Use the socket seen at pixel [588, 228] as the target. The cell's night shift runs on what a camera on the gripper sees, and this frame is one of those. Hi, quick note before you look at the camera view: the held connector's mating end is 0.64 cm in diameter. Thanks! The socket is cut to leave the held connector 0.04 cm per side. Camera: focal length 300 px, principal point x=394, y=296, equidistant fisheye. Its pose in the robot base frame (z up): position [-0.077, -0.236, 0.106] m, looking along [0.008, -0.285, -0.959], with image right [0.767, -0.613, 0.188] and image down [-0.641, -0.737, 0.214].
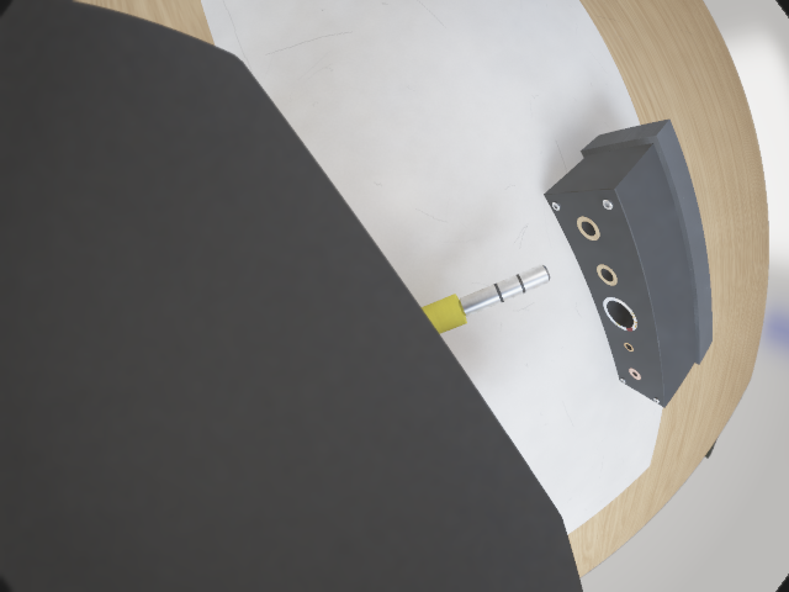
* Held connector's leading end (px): x=547, y=272
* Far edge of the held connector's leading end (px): x=546, y=273
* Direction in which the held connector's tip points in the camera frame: [0.88, -0.38, -0.29]

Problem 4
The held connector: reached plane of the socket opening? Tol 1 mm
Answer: No
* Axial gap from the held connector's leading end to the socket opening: 34 mm
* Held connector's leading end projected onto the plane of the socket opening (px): x=602, y=213

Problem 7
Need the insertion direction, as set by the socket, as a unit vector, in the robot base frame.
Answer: [1.00, 0.00, 0.00]

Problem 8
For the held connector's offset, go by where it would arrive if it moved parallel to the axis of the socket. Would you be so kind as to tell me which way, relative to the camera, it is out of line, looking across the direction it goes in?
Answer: Toward the camera

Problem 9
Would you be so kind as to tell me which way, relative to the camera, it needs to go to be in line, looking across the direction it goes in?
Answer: Away from the camera

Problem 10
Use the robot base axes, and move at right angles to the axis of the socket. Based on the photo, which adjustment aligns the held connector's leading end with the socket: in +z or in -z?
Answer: -z

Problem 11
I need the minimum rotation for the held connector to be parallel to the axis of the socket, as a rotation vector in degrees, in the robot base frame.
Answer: [0, 21, 10]

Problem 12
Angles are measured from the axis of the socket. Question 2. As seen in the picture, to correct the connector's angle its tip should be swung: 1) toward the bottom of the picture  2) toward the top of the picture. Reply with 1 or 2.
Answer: 2

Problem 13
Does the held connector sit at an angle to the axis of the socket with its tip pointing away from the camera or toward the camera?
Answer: Toward

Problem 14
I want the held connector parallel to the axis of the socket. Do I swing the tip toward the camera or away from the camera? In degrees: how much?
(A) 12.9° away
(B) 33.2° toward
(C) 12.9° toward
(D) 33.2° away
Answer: A

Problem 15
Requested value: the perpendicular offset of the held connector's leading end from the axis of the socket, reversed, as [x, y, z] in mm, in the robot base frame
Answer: [0.0, -7.0, -11.4]
